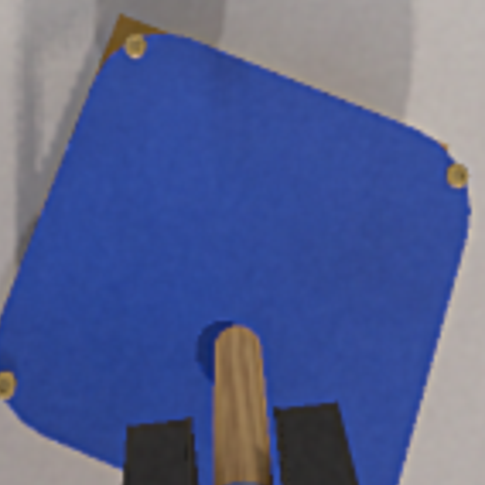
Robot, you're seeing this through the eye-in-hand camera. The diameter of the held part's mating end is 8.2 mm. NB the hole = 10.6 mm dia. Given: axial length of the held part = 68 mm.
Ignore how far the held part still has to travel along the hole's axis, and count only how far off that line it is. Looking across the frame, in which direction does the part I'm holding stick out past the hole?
To the right.
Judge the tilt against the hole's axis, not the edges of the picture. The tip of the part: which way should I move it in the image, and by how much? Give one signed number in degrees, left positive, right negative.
4°
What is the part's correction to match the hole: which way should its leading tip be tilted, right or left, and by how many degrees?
Left, 4 degrees
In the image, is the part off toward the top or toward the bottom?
Top
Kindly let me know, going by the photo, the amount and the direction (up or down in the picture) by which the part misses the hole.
Up, 4 mm
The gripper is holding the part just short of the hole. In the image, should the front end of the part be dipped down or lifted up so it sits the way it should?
down
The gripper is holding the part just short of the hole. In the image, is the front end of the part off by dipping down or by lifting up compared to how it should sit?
up
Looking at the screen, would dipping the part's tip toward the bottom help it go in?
Yes
